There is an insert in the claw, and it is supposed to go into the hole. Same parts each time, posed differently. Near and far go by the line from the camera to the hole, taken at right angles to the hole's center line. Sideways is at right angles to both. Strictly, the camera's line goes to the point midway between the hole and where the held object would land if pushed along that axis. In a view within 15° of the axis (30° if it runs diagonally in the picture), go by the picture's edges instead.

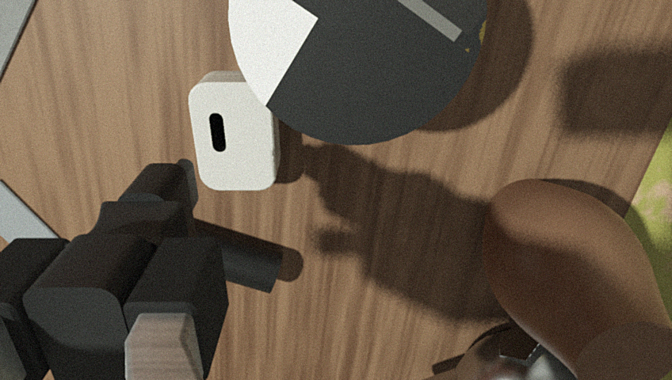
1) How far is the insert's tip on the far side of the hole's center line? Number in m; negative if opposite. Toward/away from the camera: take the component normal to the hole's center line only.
0.000
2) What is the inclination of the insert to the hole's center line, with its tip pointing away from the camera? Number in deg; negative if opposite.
0
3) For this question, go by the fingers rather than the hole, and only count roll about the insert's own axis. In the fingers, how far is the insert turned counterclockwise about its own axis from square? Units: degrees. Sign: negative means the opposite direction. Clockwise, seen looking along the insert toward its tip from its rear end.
0
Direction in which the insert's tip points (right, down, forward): [-0.01, -0.47, 0.88]
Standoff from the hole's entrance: 0.033 m

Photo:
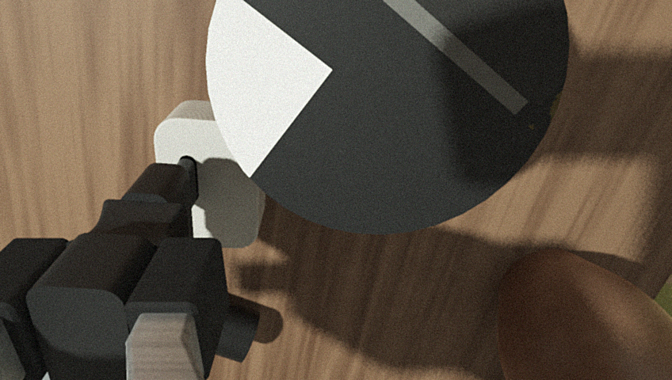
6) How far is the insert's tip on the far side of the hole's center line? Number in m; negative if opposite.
0.000
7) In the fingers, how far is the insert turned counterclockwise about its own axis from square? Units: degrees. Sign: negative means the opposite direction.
-5
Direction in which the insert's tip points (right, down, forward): [-0.01, -0.47, 0.88]
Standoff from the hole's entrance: 0.001 m

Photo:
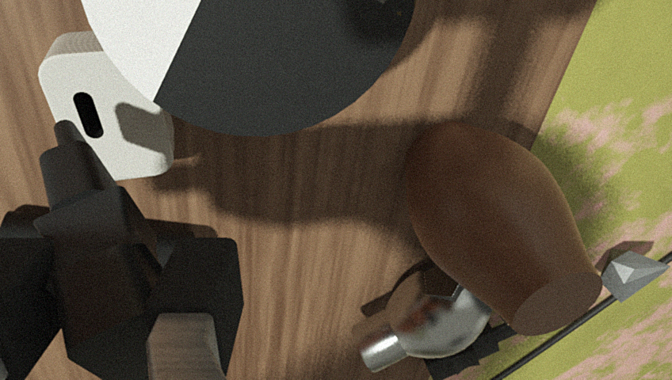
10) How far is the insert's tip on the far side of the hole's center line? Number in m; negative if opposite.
-0.002
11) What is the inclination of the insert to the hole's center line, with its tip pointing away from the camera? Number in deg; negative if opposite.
-2
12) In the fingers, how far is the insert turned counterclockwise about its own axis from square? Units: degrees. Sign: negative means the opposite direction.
3
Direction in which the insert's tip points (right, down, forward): [-0.49, -0.69, 0.53]
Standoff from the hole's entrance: 0.015 m

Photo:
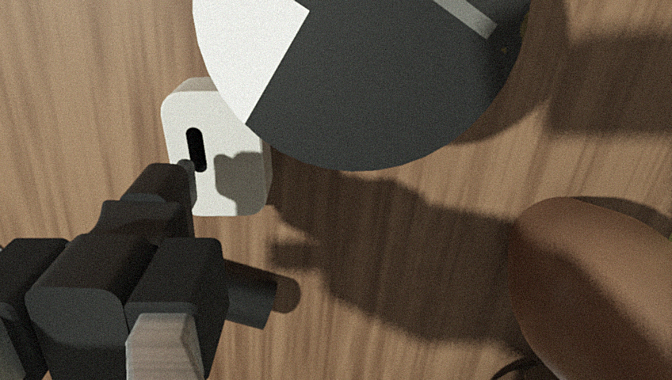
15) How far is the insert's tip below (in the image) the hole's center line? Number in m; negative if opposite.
0.004
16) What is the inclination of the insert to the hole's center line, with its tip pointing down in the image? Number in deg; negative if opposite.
0
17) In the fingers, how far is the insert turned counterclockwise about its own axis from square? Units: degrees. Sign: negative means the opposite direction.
-3
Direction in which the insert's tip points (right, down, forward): [-0.01, -0.47, 0.88]
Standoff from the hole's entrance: 0.010 m

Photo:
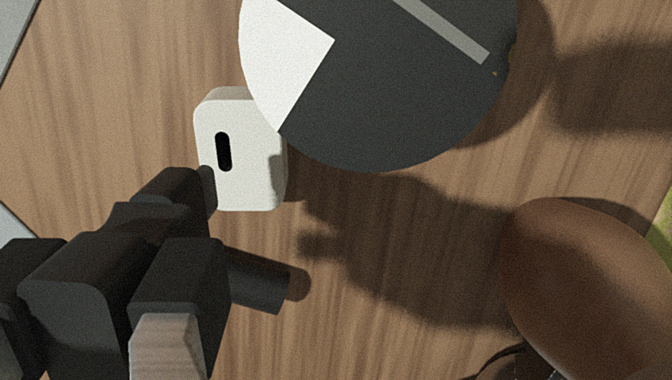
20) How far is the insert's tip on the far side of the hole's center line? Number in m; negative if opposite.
-0.002
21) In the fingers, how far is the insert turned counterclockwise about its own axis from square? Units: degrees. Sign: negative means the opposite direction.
1
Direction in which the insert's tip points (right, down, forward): [0.11, -0.43, 0.90]
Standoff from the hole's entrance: 0.024 m

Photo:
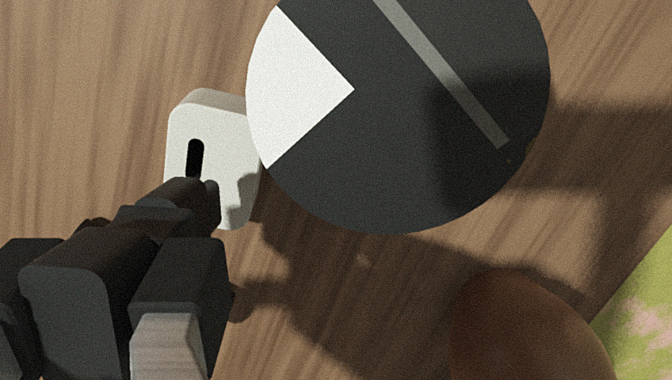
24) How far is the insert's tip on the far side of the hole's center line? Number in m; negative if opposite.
0.001
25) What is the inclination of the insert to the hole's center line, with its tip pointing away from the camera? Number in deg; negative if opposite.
3
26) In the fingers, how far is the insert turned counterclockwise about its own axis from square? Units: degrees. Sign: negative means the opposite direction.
-1
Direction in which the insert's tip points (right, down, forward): [0.13, -0.33, 0.93]
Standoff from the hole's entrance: 0.013 m

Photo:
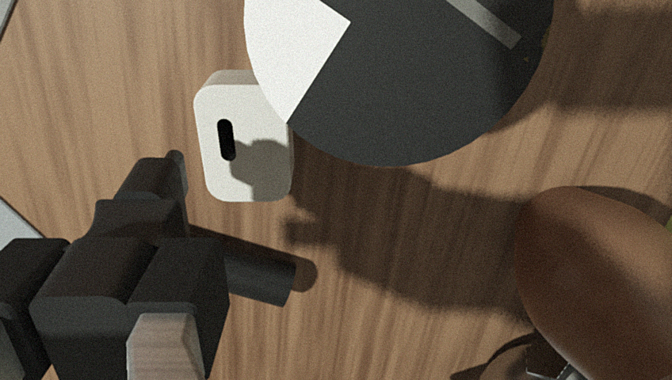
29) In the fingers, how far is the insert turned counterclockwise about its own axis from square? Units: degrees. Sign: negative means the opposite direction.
-2
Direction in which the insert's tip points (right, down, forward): [-0.06, -0.53, 0.85]
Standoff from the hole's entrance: 0.018 m

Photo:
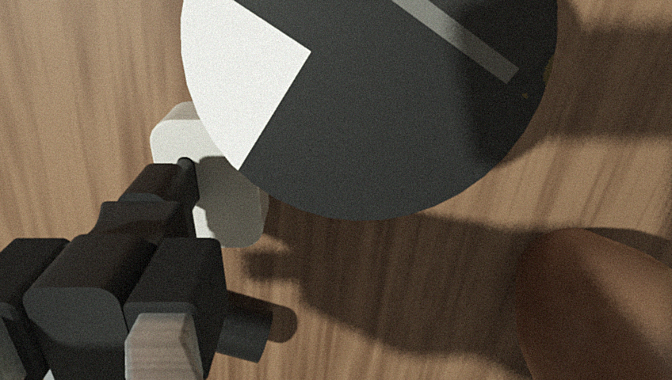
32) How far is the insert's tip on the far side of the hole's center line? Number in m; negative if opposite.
0.000
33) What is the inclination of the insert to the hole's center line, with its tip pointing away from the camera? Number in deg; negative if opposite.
0
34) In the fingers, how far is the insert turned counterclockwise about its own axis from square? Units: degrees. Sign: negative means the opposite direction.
0
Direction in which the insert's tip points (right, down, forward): [-0.01, -0.47, 0.88]
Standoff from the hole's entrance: 0.000 m
